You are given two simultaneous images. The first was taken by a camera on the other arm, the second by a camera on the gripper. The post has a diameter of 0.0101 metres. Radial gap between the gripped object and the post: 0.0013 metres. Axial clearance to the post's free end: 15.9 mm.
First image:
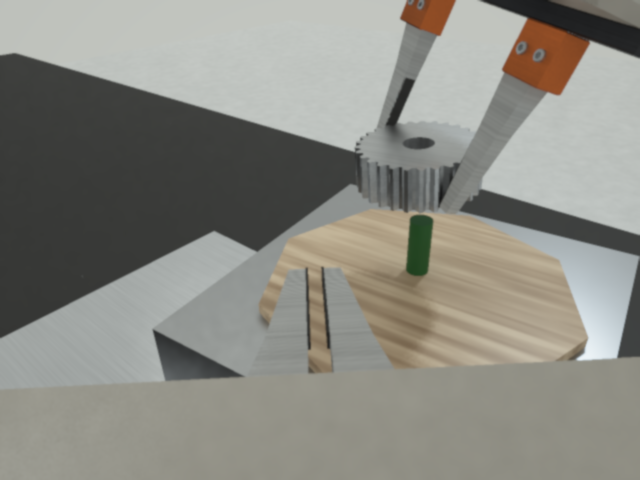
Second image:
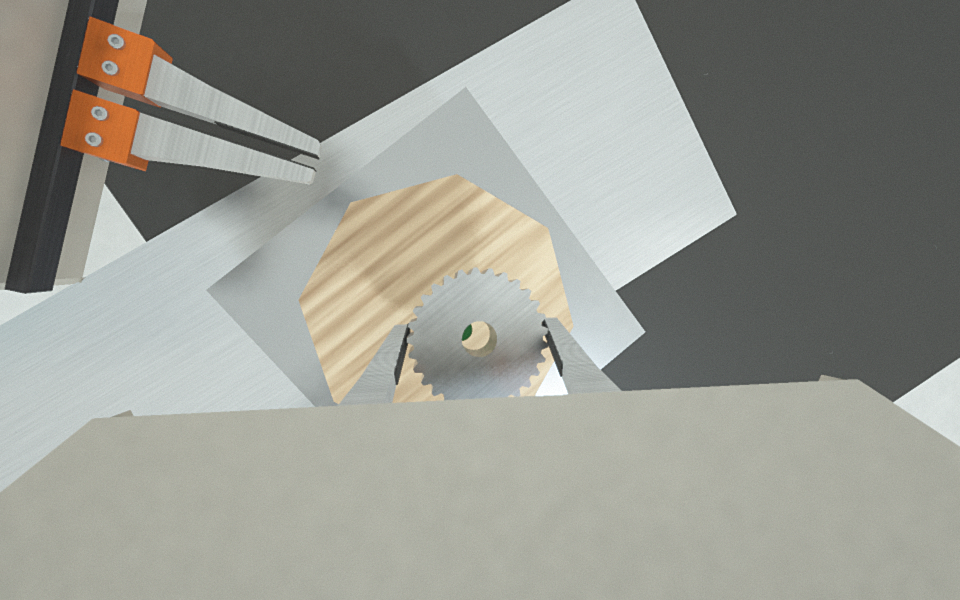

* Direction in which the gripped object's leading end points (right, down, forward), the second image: [-0.13, -0.02, 0.99]
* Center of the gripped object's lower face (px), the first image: [418, 182]
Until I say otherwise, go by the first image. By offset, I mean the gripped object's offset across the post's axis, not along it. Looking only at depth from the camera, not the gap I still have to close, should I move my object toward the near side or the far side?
Toward the near side.
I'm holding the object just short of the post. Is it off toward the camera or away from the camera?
It's off away from the camera.
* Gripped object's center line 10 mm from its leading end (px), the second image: [477, 336]
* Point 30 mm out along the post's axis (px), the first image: [427, 154]
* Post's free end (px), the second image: [461, 329]
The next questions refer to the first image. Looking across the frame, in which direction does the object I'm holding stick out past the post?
To the left.
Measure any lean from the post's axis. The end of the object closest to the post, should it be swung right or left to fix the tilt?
It should be swung left.
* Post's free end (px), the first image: [421, 220]
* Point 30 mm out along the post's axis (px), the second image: [467, 343]
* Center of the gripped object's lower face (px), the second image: [474, 333]
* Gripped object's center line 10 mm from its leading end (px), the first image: [418, 160]
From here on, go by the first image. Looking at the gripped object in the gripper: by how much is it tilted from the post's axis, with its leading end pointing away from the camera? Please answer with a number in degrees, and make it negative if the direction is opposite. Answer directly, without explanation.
2
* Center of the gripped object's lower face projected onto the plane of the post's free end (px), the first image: [415, 216]
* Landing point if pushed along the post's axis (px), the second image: [470, 327]
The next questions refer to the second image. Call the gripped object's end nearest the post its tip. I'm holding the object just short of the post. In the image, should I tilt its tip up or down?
Up
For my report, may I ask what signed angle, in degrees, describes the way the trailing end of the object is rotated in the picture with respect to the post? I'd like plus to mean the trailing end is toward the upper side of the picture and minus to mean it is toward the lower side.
+4°
